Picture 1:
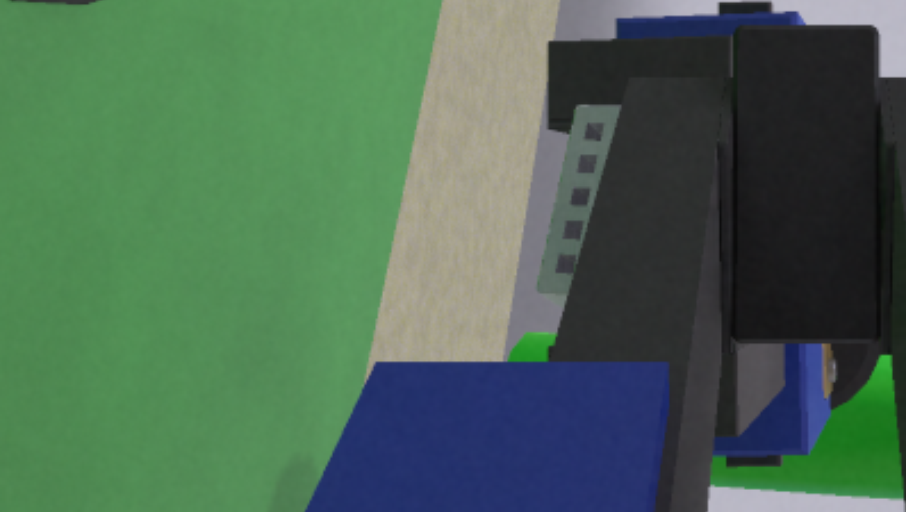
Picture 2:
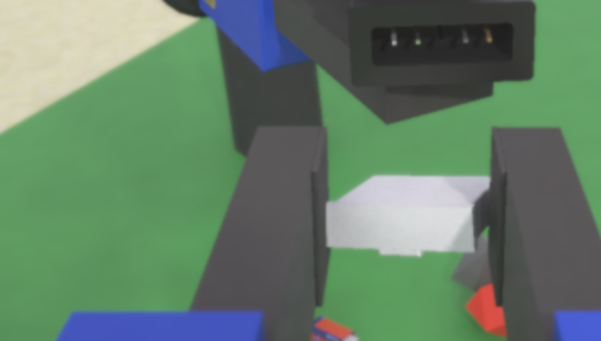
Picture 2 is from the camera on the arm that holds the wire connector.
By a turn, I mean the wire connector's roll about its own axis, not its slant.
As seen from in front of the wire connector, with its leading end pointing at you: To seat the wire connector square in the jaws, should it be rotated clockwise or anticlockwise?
anticlockwise
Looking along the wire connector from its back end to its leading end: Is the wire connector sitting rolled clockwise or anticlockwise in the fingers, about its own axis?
anticlockwise
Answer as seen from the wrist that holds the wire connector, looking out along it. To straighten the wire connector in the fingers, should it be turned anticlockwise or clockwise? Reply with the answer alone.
clockwise
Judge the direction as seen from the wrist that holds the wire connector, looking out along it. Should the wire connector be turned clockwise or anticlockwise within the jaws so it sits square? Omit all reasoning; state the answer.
clockwise
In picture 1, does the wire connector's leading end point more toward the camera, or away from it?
toward
